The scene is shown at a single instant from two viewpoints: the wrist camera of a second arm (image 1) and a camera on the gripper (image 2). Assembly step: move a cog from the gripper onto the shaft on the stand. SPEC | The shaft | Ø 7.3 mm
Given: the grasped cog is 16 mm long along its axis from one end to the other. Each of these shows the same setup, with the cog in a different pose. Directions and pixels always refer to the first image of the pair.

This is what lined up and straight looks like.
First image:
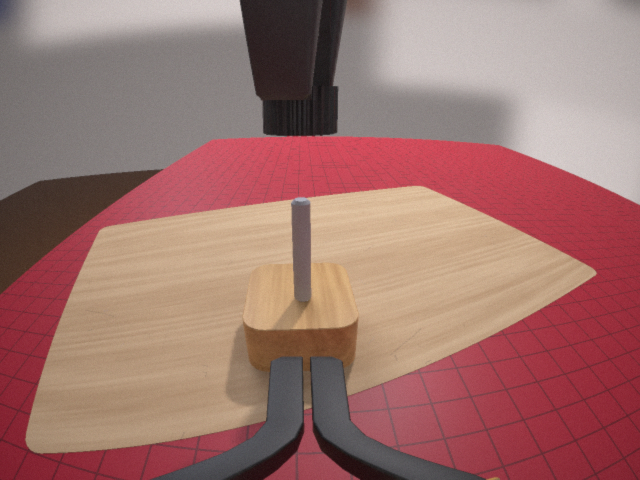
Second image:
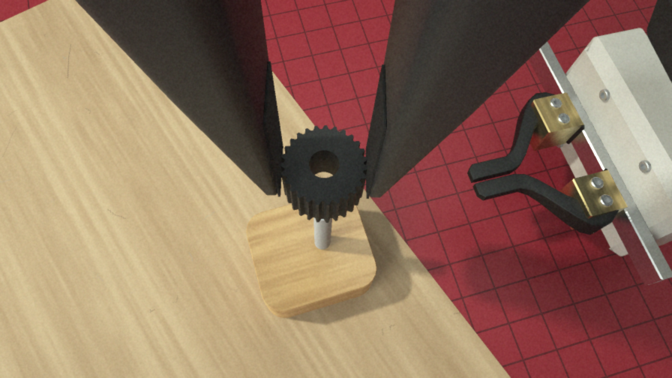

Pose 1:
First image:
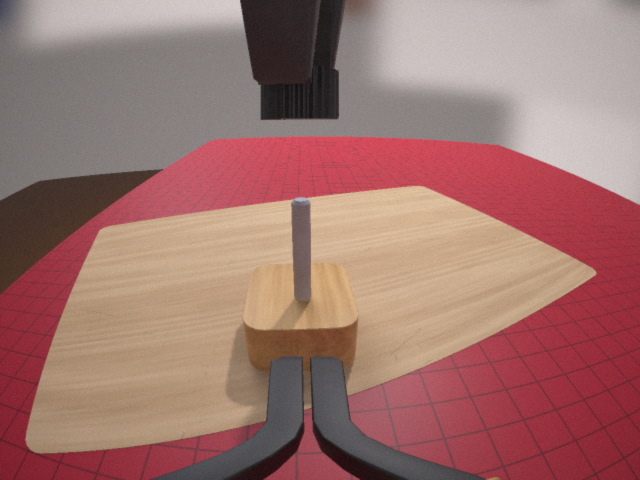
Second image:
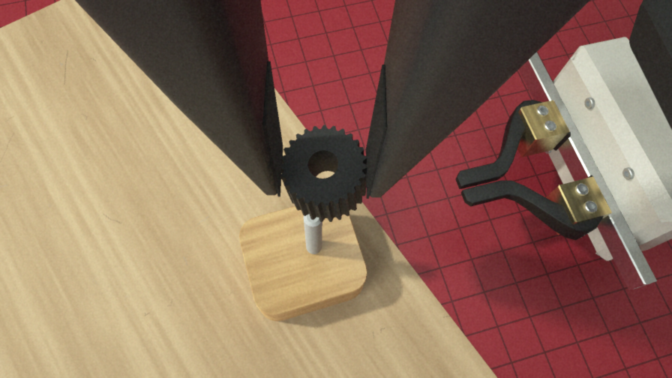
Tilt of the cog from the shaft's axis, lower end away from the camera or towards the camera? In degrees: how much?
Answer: towards, 5°

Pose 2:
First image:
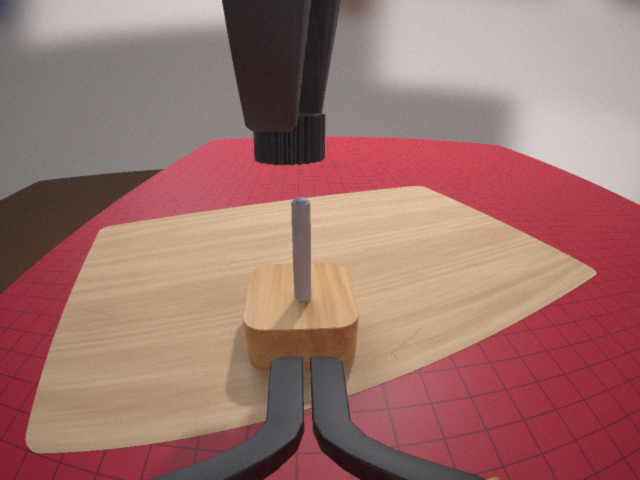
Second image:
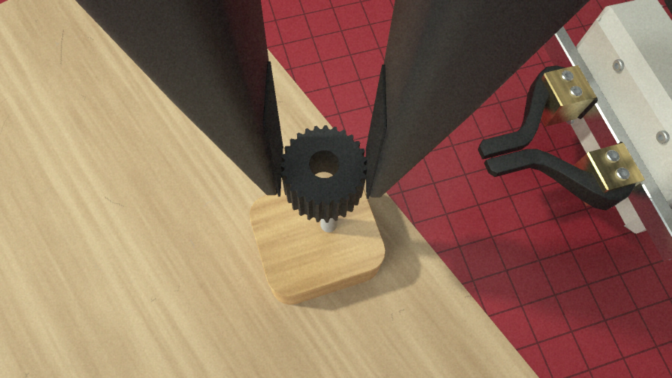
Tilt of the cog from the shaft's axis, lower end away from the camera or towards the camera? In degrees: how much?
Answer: 0°

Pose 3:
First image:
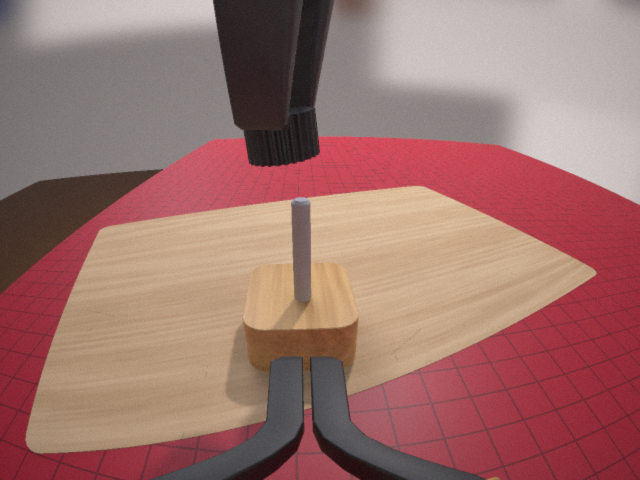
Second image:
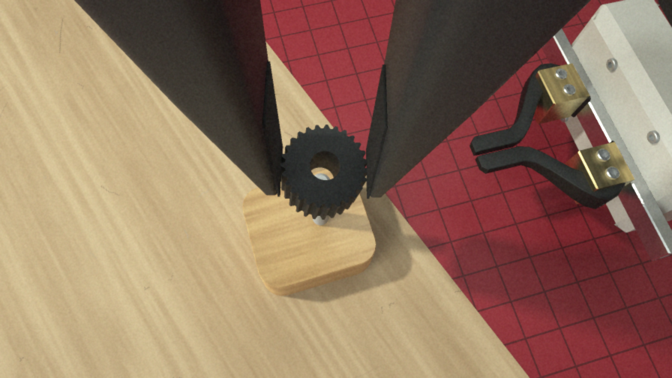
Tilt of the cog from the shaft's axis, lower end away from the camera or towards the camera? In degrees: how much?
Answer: away, 3°
